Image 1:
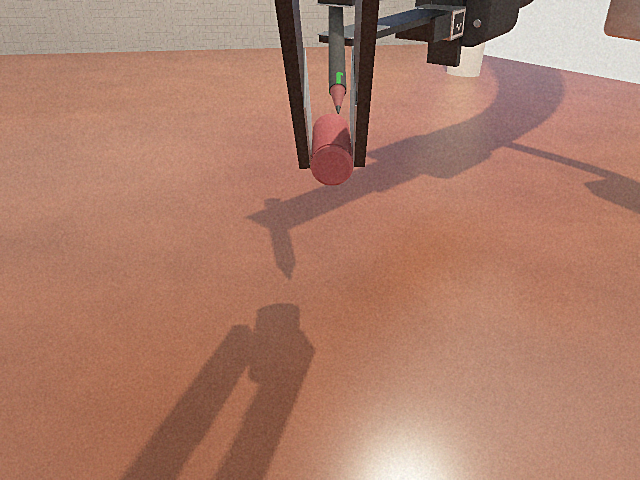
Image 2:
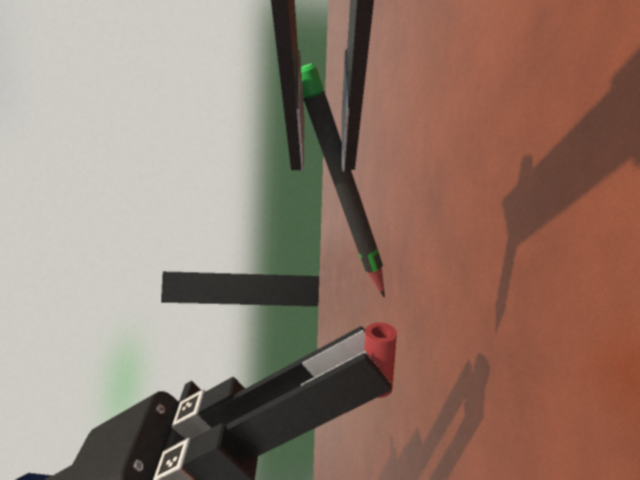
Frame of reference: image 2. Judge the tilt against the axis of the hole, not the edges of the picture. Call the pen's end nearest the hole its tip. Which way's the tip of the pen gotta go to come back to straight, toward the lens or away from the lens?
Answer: Toward
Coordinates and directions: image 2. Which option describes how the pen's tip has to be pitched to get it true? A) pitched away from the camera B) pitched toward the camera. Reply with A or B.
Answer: B
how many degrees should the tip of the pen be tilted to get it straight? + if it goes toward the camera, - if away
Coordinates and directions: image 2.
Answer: +4°
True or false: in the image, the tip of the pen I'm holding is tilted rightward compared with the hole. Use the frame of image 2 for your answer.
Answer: True
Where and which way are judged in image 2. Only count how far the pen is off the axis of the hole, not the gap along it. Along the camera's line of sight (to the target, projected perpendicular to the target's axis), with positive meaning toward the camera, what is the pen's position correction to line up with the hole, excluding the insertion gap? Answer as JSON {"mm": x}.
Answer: {"mm": -3.1}
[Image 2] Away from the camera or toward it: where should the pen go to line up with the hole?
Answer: Away from it
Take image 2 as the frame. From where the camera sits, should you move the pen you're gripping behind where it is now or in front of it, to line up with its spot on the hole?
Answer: Behind
